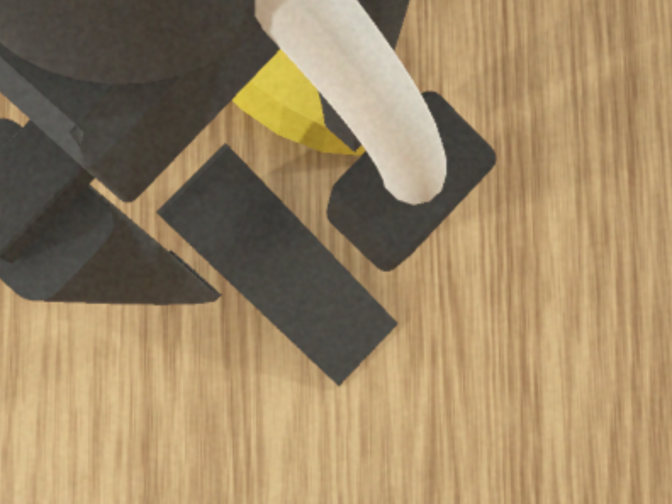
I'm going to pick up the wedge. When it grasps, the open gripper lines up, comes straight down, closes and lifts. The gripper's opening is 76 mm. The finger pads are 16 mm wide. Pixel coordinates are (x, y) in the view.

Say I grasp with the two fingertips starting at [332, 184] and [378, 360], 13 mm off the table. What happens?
It slips out of the fingers as they lift.
